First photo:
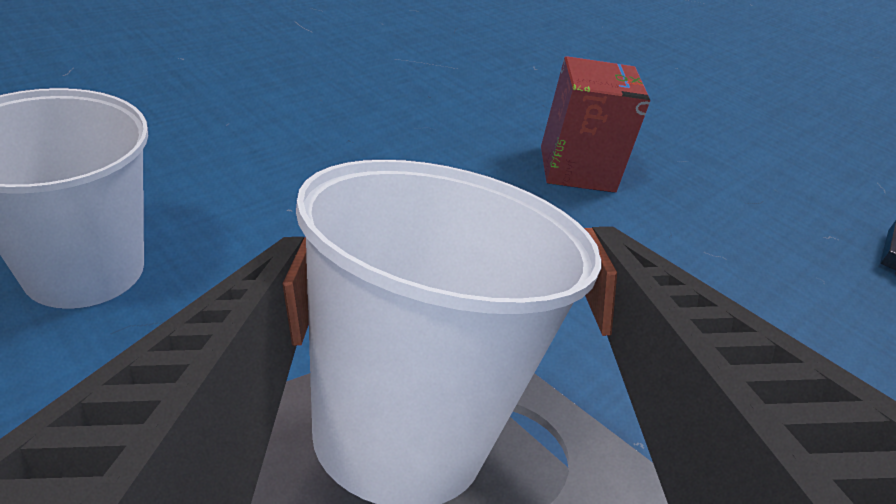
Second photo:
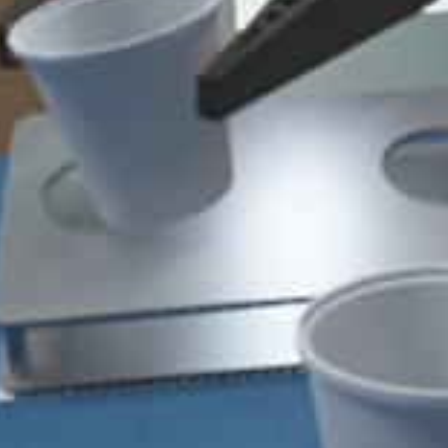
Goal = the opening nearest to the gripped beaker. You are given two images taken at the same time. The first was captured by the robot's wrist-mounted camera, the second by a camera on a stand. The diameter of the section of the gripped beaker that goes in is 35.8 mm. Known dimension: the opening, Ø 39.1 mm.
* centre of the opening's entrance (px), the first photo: (475, 454)
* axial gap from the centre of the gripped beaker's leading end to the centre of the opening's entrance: 4.6 mm
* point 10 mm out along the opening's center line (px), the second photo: (114, 160)
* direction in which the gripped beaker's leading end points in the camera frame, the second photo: [0.18, 0.92, 0.34]
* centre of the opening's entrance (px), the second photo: (116, 191)
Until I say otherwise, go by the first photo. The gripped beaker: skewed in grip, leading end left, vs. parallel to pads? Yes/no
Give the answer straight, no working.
yes
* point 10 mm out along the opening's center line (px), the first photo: (475, 417)
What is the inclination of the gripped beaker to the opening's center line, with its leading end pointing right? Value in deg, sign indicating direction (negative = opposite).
-14.0
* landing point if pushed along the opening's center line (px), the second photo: (168, 207)
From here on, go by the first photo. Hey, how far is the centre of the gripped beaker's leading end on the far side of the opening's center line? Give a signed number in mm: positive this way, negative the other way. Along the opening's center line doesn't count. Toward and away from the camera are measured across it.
1.1
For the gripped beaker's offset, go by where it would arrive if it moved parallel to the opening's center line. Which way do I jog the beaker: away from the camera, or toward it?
toward
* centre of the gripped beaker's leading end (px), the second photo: (167, 192)
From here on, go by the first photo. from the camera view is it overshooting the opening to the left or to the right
to the left
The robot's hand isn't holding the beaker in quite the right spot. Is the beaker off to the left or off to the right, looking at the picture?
It's off to the left.
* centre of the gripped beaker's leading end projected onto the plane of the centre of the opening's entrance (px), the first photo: (400, 455)
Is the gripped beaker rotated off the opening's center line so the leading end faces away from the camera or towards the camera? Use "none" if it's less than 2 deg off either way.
away
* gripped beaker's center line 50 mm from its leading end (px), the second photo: (118, 17)
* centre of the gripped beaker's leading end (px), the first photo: (398, 438)
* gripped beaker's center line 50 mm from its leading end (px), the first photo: (450, 226)
